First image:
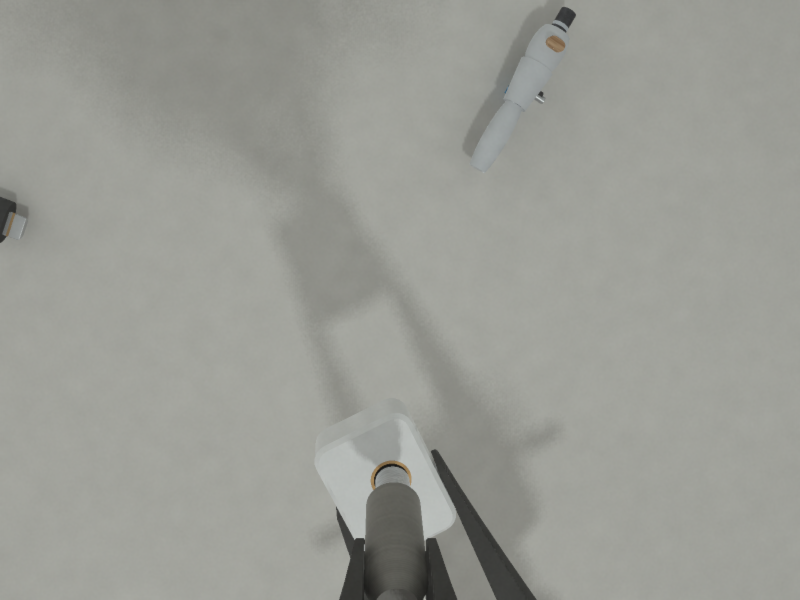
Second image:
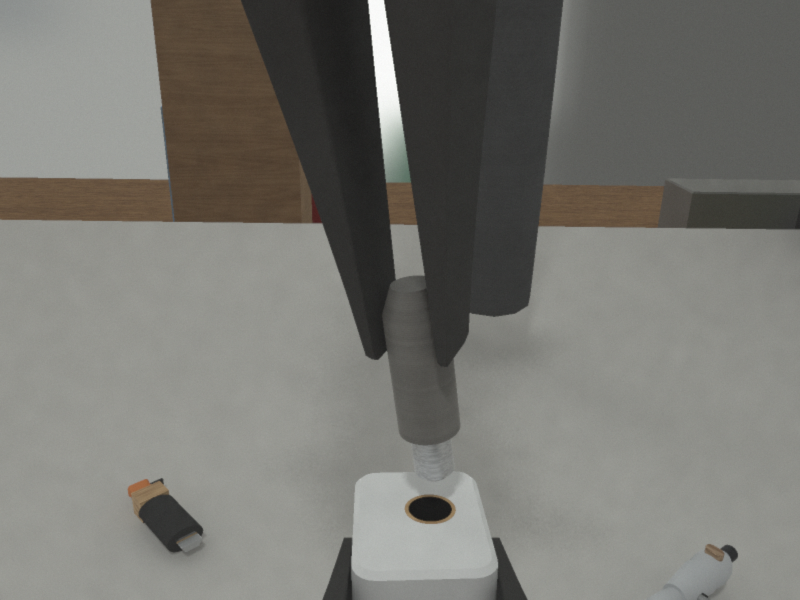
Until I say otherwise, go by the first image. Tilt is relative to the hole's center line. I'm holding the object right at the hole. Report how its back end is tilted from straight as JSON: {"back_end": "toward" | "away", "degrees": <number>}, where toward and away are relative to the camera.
{"back_end": "away", "degrees": 8}
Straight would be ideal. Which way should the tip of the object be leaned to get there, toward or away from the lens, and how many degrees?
Away from the lens, 8°
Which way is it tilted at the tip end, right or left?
right
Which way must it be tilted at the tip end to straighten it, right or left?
left
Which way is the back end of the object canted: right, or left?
It's canted left.
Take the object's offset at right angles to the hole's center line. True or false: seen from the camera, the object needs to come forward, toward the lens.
False
